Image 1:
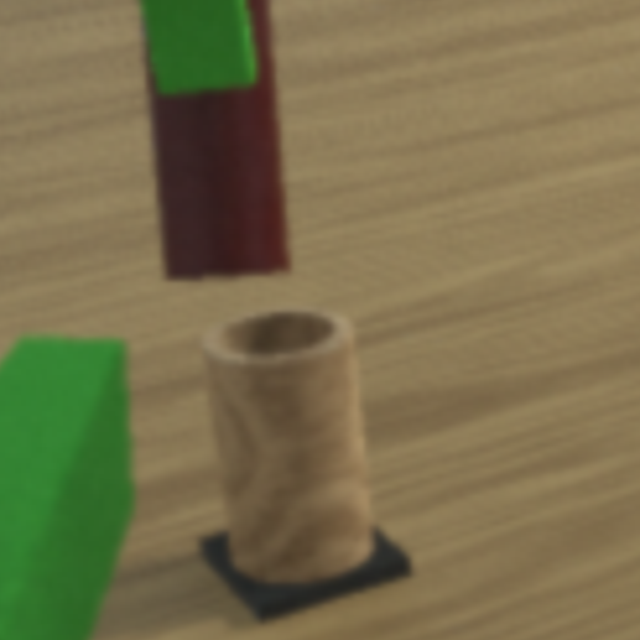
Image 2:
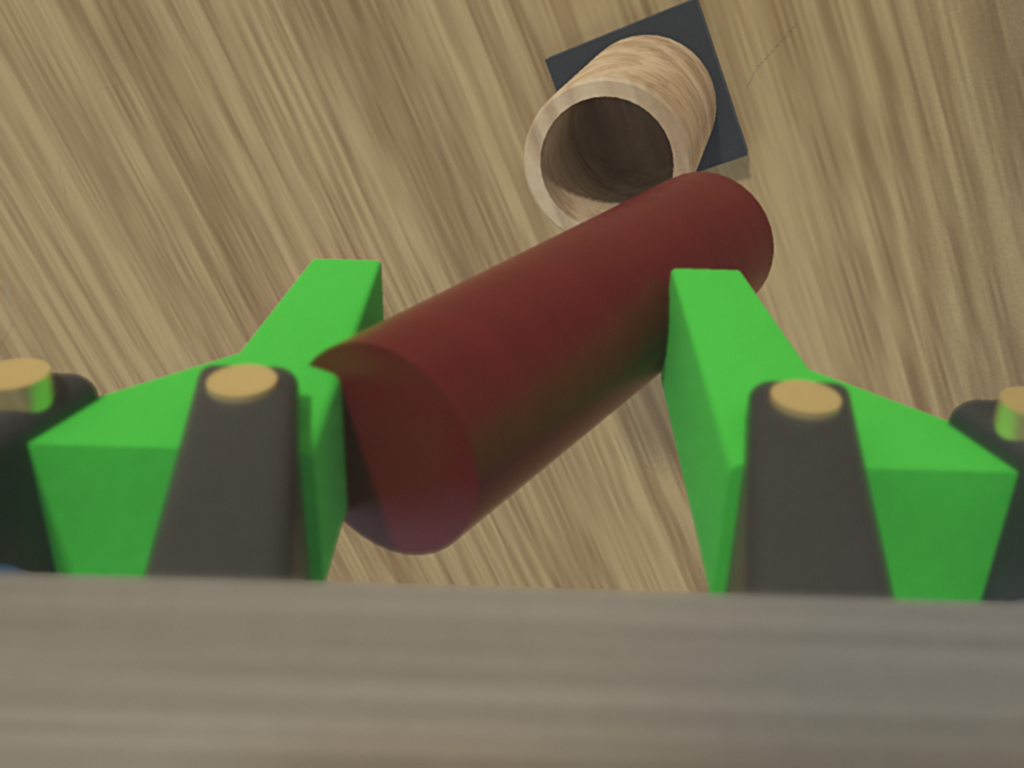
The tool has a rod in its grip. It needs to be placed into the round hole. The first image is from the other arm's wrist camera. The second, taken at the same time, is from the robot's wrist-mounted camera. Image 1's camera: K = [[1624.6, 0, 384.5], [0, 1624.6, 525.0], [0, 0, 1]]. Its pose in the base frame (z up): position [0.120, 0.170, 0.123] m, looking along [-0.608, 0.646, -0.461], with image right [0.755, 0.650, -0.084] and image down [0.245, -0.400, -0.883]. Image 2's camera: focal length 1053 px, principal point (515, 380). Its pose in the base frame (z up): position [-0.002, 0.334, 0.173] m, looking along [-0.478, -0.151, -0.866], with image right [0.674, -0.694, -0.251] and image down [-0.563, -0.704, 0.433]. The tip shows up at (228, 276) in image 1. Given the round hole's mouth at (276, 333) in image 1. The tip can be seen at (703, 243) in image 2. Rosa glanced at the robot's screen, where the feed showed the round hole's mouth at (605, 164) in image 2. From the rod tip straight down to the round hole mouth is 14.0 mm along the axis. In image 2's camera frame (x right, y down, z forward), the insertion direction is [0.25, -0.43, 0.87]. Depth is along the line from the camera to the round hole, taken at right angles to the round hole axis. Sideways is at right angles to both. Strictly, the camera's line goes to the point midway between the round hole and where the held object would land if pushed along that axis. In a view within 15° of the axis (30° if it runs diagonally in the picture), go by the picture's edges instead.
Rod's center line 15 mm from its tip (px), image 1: (218, 163)
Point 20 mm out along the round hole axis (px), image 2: (574, 209)
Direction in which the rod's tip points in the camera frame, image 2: [0.53, -0.35, 0.77]
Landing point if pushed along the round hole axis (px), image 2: (714, 209)
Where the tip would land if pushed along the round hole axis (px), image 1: (241, 373)
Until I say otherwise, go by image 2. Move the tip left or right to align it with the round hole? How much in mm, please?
15 mm left
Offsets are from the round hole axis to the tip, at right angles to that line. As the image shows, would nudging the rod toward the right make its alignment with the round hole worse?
Yes
